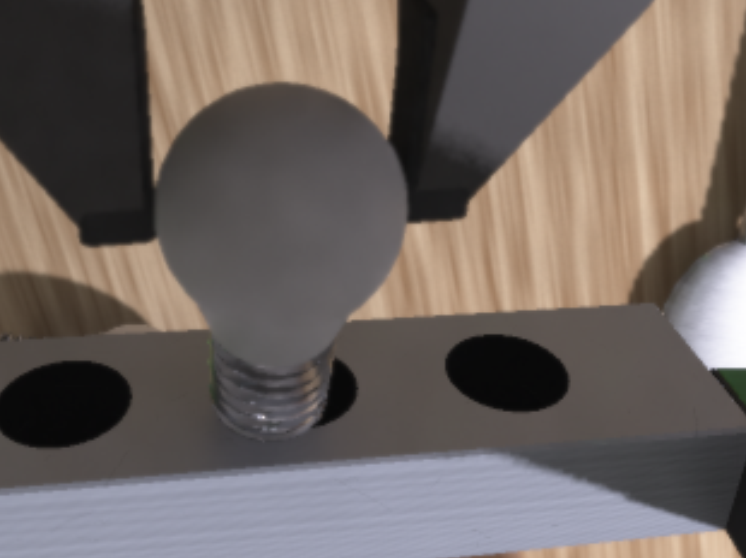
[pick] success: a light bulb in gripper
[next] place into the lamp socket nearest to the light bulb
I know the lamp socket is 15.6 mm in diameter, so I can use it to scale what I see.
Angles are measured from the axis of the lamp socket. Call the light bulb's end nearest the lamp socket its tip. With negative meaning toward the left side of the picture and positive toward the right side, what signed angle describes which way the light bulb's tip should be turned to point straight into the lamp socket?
+2°
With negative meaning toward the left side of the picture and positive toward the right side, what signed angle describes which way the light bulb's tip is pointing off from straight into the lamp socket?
-2°
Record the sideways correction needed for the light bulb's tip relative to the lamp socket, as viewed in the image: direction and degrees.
Right, 2°
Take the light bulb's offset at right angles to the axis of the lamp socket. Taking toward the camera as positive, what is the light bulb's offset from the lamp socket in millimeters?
4 mm
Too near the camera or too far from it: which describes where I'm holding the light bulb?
Too near the camera.
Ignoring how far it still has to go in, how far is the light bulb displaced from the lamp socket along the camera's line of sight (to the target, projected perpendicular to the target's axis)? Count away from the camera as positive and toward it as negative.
-4 mm
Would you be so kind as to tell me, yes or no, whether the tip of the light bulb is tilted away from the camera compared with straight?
Yes
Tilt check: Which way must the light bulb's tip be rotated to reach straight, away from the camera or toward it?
The tip must be rotated 14° toward the camera.
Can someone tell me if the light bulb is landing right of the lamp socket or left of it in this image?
It's landing left of it.
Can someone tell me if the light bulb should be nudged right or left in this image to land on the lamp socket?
It should be nudged right.
